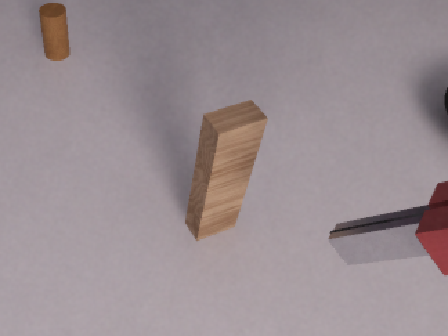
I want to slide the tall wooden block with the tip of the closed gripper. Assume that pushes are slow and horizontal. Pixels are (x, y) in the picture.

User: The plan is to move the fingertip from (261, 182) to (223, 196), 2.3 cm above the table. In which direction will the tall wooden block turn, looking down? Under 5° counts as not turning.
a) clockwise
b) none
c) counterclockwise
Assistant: c
